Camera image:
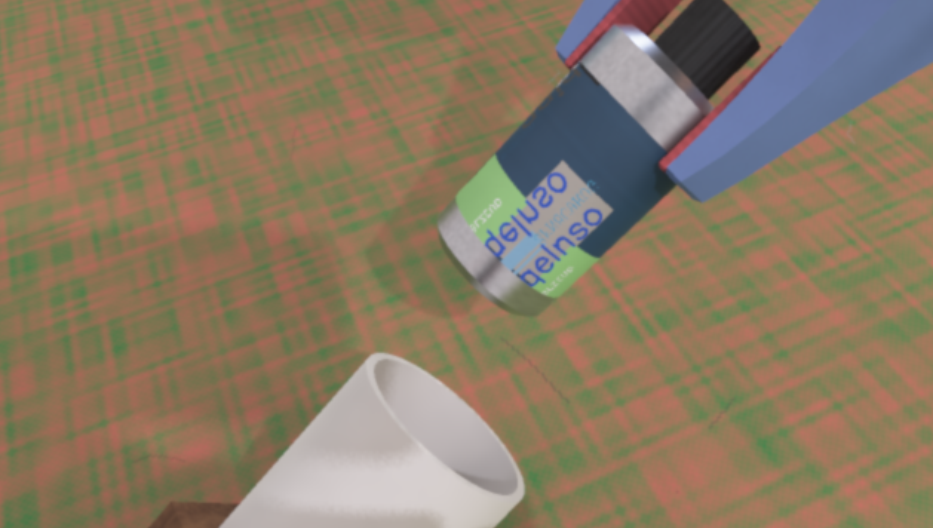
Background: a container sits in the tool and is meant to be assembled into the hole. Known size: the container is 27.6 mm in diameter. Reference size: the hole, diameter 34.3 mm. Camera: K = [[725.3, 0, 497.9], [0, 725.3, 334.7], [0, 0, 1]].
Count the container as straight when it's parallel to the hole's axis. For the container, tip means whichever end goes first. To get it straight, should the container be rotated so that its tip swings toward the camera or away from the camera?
Toward the camera

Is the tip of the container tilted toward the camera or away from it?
away

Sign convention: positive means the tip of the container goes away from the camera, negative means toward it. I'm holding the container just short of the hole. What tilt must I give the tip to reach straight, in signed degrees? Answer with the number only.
-10

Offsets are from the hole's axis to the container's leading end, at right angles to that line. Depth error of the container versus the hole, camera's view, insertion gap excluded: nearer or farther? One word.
farther

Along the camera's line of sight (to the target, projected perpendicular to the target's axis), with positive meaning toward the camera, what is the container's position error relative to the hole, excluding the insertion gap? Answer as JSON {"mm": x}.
{"mm": -14.2}

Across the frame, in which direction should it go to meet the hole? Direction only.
right

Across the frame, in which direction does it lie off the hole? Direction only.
left

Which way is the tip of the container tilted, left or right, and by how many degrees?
Left, 3 degrees

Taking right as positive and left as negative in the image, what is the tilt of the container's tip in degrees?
-3°
